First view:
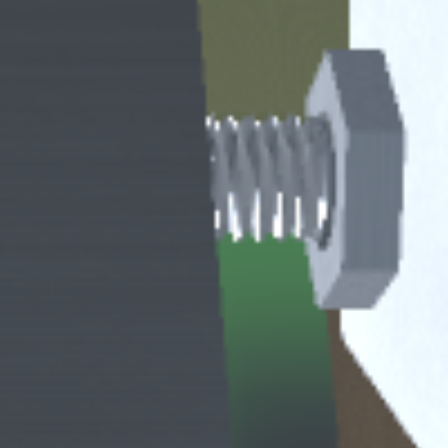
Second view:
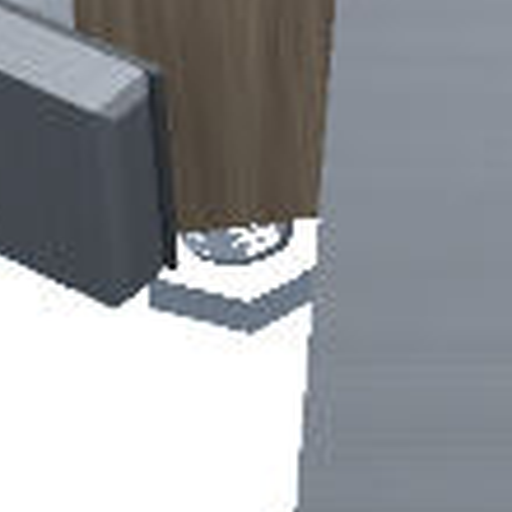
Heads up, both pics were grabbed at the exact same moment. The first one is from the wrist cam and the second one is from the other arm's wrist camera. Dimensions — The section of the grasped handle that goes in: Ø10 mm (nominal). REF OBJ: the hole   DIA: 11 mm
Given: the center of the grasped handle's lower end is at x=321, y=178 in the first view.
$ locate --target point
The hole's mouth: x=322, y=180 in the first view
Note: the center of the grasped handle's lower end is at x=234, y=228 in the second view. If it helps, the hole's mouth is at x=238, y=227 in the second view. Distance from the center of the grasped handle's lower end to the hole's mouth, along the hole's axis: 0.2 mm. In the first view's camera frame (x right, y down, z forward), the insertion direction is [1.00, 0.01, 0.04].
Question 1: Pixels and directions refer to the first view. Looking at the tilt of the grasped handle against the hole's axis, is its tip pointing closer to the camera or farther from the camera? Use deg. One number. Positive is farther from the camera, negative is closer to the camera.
0
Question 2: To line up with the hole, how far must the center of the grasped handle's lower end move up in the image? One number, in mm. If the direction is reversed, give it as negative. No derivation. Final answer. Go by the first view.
0
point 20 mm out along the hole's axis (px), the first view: x=64, y=179
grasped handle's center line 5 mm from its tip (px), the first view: x=258, y=178
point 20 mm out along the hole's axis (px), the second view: x=226, y=62
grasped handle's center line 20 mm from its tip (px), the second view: x=222, y=62
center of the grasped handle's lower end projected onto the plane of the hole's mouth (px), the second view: x=234, y=229
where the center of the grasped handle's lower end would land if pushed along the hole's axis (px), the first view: x=323, y=178
